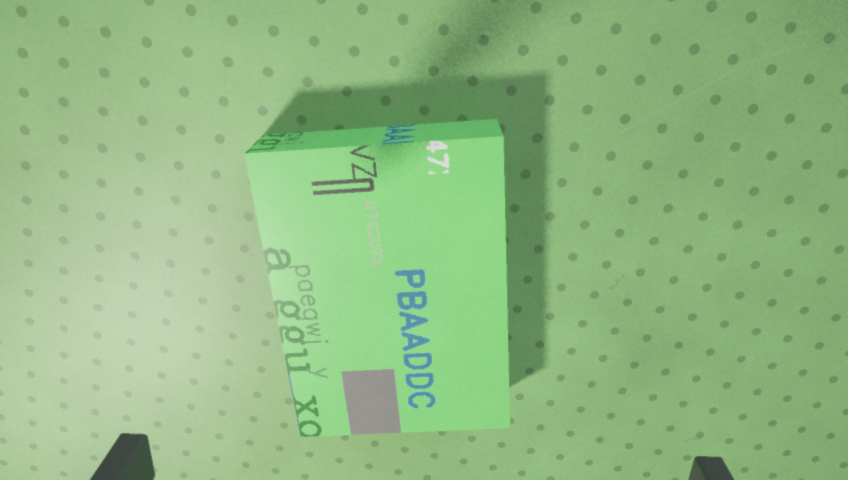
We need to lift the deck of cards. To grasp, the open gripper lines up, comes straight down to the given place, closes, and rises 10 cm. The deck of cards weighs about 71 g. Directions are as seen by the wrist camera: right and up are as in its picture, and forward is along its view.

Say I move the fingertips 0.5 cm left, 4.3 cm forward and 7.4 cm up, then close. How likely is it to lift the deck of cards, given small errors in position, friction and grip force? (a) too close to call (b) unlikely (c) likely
b

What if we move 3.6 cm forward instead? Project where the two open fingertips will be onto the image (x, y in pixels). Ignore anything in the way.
[220, 402] and [622, 418]

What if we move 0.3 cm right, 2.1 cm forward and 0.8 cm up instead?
[211, 380] and [659, 397]

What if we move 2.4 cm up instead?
[152, 319] and [687, 339]

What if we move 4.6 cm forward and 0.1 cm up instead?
[232, 385] and [609, 400]

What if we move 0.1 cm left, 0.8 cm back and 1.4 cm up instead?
[126, 385] and [702, 408]

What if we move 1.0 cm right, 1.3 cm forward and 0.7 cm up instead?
[231, 394] and [711, 413]
